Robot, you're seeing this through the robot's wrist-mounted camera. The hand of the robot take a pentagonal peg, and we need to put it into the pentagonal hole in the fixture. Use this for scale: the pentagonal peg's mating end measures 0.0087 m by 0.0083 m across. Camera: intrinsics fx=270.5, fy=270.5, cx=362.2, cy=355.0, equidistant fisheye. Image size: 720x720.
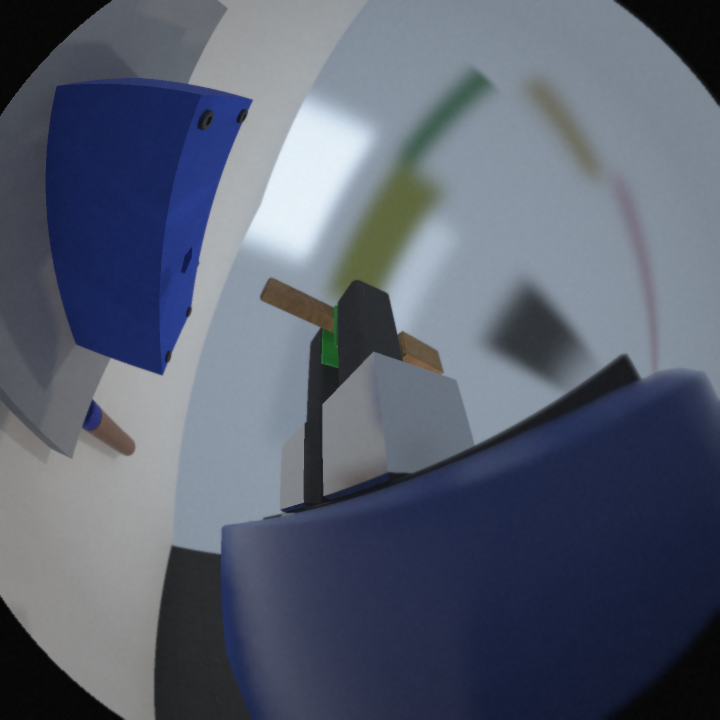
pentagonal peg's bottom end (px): [263, 288]
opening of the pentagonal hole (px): [186, 261]
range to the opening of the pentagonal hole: 9.7 cm
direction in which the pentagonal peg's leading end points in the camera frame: [-0.80, -0.35, -0.49]
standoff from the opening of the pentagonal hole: 0.0288 m
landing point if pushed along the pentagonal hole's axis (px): [185, 262]
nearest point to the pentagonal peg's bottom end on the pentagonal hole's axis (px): [264, 287]
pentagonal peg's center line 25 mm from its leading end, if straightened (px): [330, 312]

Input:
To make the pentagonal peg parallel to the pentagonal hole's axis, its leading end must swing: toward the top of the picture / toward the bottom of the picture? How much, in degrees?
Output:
5° down

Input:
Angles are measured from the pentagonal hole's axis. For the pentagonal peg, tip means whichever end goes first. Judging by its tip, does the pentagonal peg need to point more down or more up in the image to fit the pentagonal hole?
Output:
down

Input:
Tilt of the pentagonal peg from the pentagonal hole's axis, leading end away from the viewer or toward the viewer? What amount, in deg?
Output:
2° toward

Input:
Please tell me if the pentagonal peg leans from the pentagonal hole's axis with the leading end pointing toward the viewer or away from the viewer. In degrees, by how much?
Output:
2° toward
